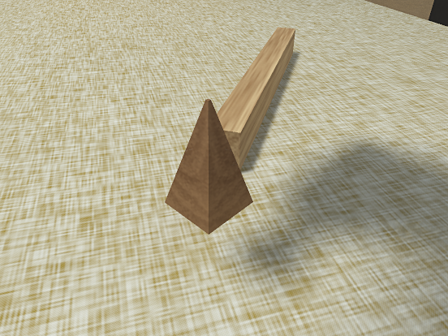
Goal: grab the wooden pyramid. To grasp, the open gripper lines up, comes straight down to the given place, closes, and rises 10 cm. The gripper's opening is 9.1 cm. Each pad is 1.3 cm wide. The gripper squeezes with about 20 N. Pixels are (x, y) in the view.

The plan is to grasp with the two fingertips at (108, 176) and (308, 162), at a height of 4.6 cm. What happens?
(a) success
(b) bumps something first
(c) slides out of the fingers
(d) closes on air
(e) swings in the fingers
d
